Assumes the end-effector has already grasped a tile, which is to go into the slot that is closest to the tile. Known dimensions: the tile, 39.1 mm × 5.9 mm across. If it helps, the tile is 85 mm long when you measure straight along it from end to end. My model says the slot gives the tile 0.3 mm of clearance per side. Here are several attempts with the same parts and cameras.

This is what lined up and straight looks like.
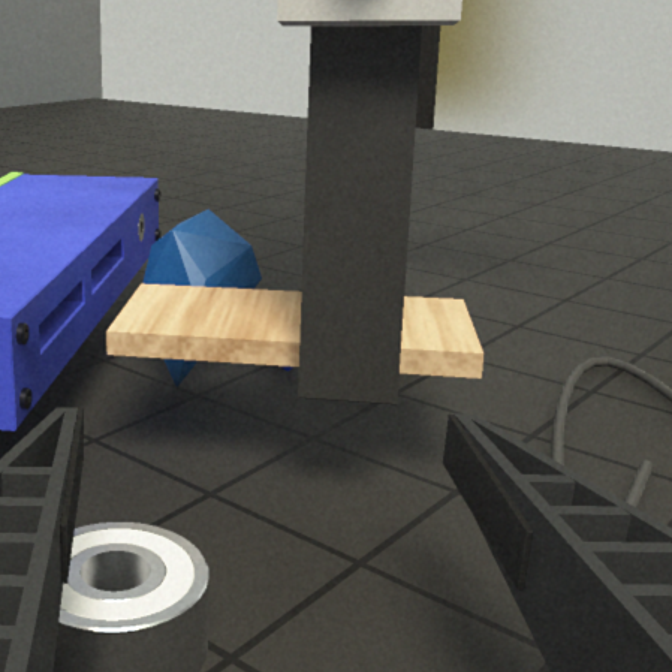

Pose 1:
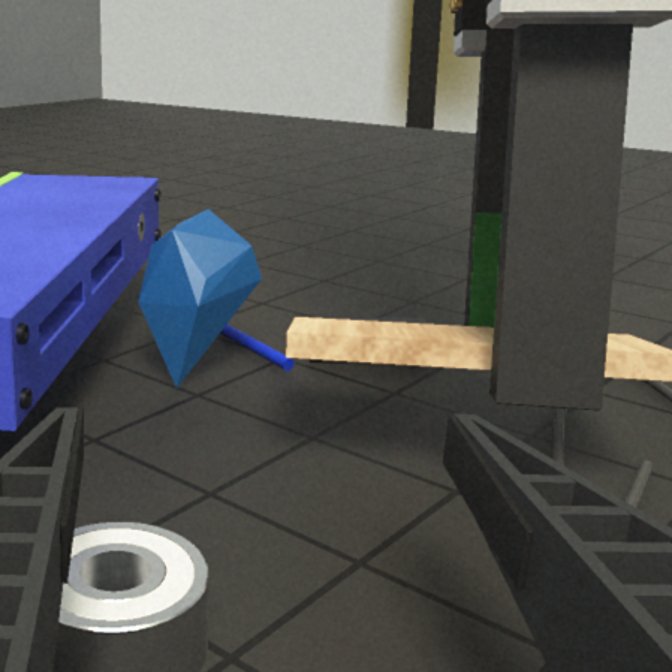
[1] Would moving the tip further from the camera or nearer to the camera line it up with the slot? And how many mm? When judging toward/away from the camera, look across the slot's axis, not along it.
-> 5 mm nearer
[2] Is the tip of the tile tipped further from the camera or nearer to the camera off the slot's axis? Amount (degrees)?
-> 0°
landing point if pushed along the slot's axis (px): [69, 322]
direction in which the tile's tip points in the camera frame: [-0.98, -0.04, 0.19]
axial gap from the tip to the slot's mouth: 58 mm

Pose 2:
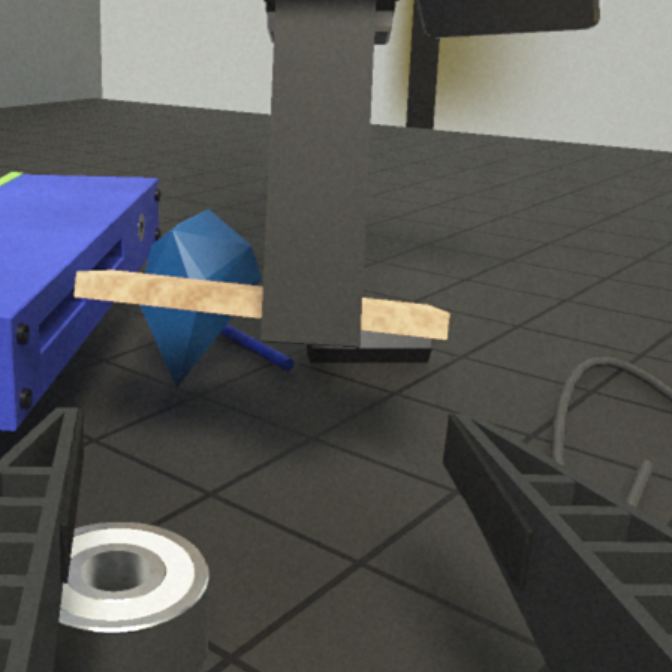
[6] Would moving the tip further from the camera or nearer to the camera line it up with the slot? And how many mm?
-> 2 mm further
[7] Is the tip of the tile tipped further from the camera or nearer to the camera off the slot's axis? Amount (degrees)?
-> 1° nearer
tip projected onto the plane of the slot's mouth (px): [63, 280]
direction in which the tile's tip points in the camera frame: [-0.98, -0.11, 0.18]
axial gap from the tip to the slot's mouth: 8 mm

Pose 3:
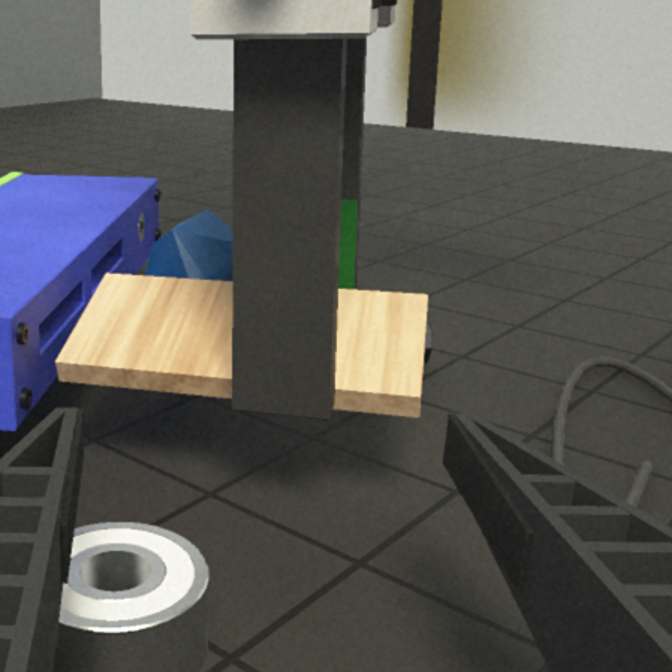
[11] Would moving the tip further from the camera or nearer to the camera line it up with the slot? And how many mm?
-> 1 mm nearer
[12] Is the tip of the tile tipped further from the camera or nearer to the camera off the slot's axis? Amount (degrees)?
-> 6° further
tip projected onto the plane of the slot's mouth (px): [64, 322]
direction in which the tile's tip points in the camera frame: [-0.96, -0.06, 0.29]
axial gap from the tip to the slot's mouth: 5 mm

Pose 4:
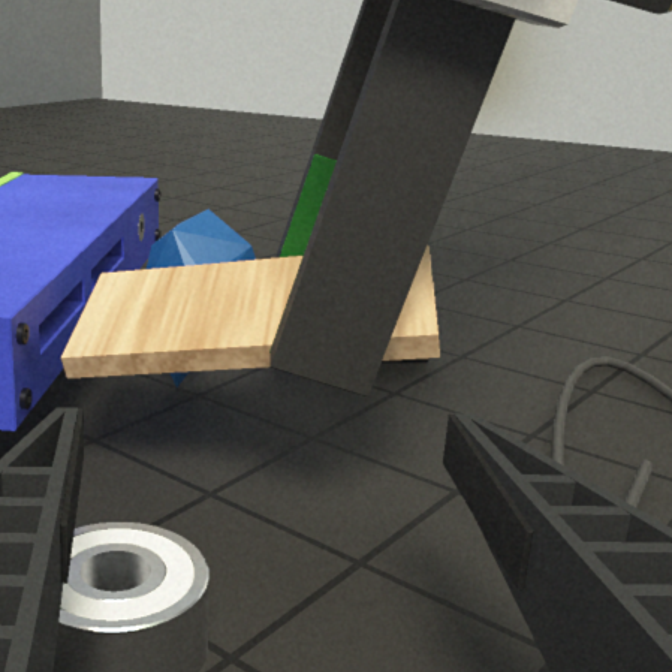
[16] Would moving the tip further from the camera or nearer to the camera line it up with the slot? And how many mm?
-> 5 mm further
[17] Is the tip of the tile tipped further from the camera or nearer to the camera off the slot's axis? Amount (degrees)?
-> 5° further
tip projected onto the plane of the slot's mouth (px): [58, 321]
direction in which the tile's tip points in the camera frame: [-0.96, 0.08, 0.28]
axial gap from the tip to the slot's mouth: 7 mm

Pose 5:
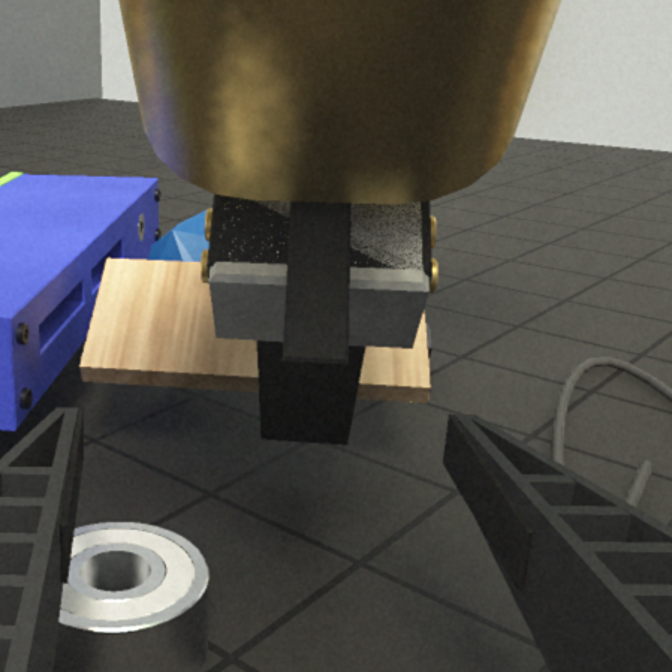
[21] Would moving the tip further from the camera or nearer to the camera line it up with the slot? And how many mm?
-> 8 mm nearer
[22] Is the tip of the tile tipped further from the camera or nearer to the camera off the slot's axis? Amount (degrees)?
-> 2° nearer
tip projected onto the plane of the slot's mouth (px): [72, 315]
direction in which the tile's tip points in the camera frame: [-0.99, -0.04, 0.16]
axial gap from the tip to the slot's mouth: 6 mm

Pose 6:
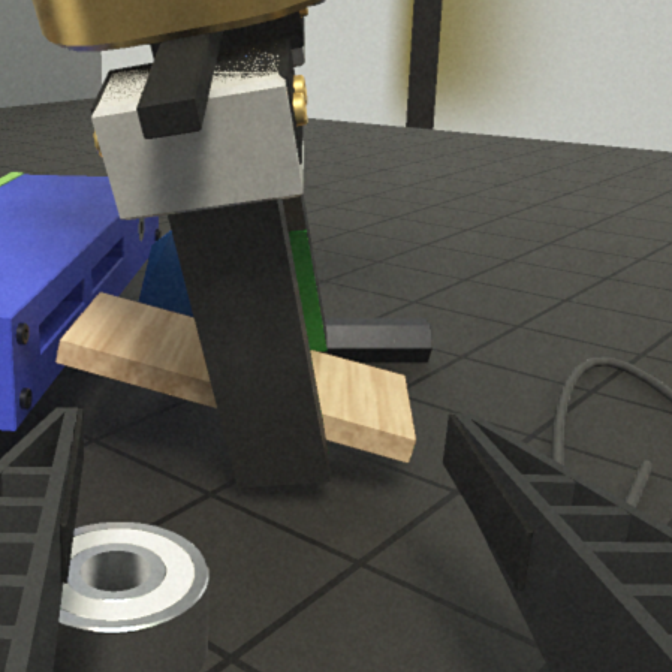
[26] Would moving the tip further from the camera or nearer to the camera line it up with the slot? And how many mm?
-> 1 mm further
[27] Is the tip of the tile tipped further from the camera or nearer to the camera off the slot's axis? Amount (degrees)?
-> 5° nearer
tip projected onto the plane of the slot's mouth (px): [61, 323]
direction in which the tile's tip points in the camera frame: [-0.96, -0.26, 0.12]
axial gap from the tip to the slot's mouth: 5 mm
